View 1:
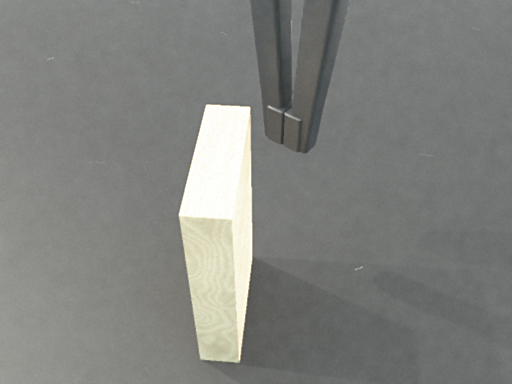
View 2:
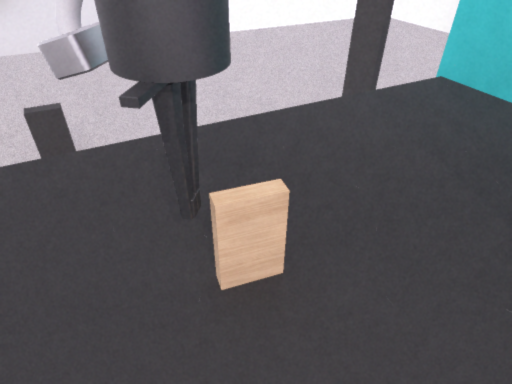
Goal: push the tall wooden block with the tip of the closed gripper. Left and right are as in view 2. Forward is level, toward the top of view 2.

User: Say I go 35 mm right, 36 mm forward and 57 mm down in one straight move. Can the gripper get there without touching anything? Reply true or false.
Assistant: true
